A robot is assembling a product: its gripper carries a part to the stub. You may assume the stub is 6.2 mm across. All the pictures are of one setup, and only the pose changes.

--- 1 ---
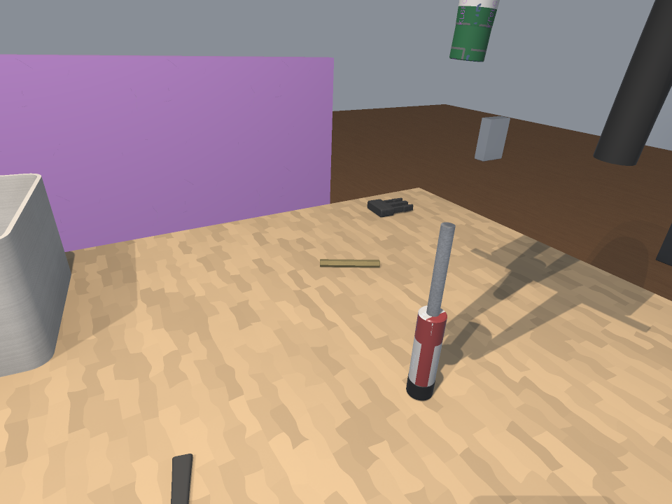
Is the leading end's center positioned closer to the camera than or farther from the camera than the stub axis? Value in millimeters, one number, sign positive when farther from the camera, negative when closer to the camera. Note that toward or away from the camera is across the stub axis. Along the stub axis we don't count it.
-15.7

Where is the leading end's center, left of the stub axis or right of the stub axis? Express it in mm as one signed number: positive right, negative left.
-3.5

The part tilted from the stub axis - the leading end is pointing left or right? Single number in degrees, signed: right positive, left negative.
-3

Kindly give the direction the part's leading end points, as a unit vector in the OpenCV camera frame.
[-0.09, 0.88, 0.47]

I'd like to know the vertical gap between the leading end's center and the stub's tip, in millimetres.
65.5 mm

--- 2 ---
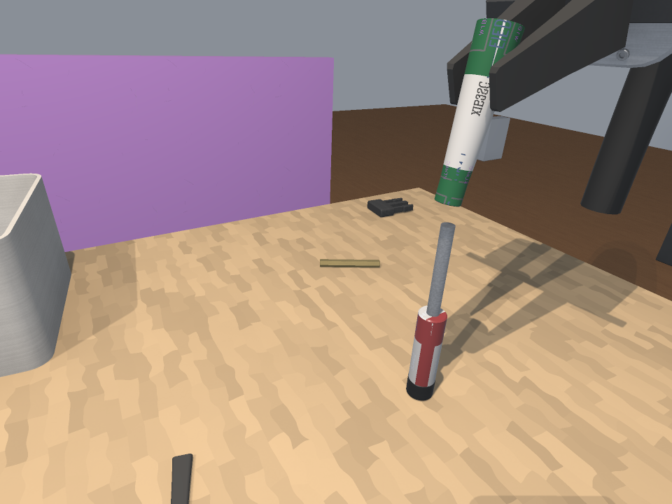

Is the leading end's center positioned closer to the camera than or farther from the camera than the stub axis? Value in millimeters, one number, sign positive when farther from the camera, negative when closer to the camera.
-2.6

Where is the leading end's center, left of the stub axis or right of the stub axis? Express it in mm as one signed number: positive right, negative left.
-1.8

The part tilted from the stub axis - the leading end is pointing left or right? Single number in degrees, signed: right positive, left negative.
-7

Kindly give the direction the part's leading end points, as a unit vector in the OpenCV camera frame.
[-0.20, 0.92, 0.34]

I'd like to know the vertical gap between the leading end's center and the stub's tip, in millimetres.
10.9 mm

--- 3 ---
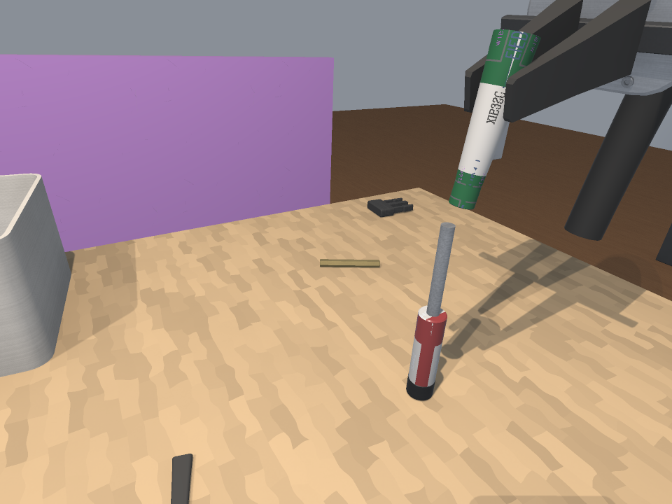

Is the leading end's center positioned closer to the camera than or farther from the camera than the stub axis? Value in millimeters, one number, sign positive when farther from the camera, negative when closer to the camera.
6.0

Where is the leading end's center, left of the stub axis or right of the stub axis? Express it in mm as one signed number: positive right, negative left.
3.9

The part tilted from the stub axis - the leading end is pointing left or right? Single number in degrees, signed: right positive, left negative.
-7

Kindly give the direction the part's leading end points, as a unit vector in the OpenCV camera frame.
[-0.19, 0.90, 0.40]

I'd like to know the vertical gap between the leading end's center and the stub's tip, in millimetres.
7.6 mm

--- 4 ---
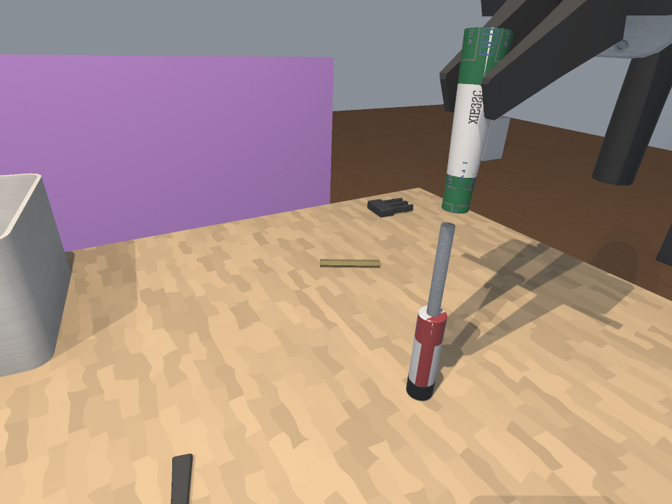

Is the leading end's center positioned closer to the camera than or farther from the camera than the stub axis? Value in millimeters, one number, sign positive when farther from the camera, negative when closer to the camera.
-1.1

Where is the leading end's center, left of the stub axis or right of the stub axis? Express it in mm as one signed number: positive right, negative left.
1.6

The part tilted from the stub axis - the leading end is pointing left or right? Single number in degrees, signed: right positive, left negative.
-1

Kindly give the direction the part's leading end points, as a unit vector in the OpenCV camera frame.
[-0.07, 0.92, 0.38]

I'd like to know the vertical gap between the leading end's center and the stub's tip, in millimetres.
7.8 mm

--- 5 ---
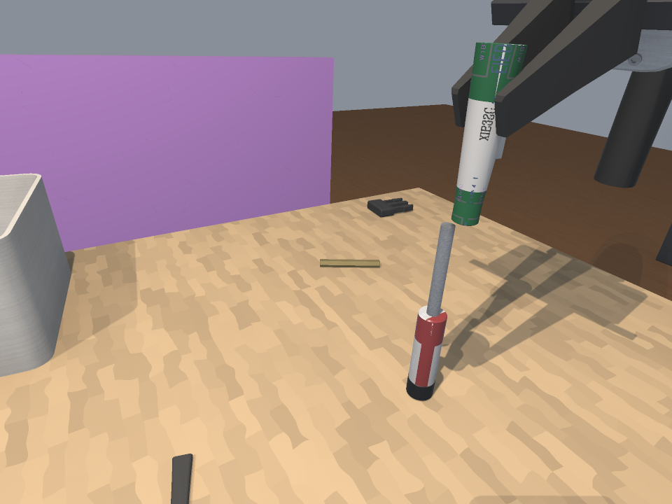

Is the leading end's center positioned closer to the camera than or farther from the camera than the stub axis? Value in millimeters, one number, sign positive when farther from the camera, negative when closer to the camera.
-0.9

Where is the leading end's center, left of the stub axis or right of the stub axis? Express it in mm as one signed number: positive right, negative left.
6.4

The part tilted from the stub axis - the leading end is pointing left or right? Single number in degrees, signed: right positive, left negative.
-1

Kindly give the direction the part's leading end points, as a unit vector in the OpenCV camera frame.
[-0.04, 0.88, 0.48]

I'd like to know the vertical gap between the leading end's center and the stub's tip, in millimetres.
3.5 mm

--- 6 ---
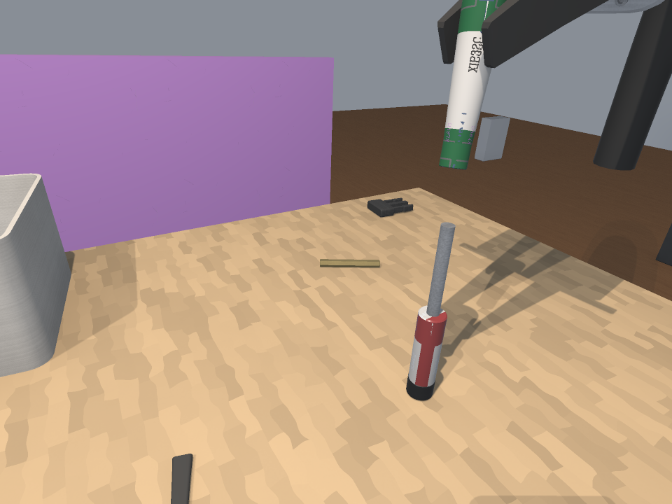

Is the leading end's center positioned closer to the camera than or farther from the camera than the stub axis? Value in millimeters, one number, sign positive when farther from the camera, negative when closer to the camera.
0.6

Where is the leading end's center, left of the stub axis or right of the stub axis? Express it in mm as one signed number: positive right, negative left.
-2.2

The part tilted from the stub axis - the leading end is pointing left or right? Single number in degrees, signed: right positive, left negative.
-1

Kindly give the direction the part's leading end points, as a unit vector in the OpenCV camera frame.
[-0.12, 0.95, 0.28]

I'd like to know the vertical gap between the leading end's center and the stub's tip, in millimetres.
25.0 mm

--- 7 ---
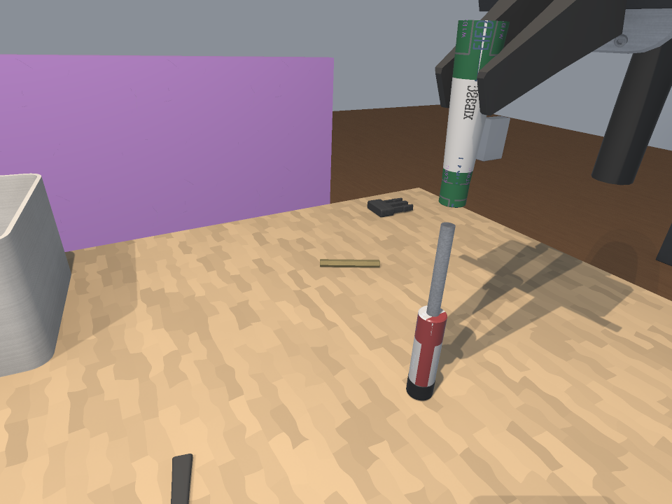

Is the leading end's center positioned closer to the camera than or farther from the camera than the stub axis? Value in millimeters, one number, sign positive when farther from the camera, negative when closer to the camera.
0.0

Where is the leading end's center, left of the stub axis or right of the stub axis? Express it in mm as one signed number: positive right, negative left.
0.0

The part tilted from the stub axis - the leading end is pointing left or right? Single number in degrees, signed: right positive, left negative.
0

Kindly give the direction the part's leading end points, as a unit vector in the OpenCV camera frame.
[-0.03, 0.89, 0.46]

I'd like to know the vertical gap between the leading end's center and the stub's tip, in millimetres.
10.2 mm

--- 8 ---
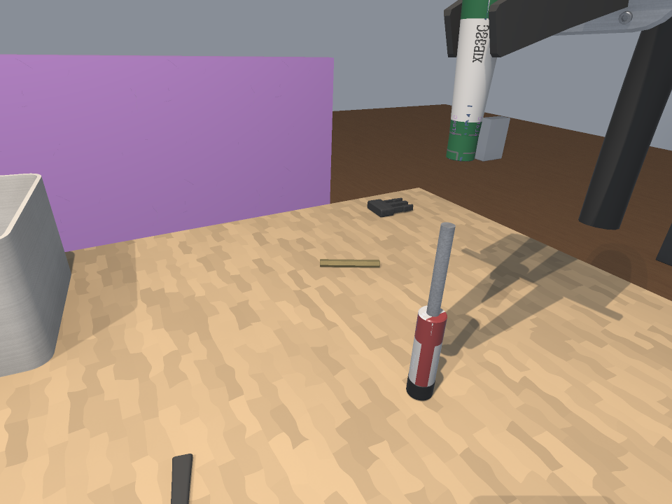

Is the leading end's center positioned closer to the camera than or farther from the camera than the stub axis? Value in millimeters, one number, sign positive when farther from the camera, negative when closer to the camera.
1.5

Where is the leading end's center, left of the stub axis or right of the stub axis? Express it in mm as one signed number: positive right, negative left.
0.1

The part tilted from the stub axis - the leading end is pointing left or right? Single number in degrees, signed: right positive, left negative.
1

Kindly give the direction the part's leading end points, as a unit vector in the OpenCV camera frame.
[-0.03, 0.90, 0.44]

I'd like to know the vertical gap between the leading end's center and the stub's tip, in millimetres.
28.9 mm
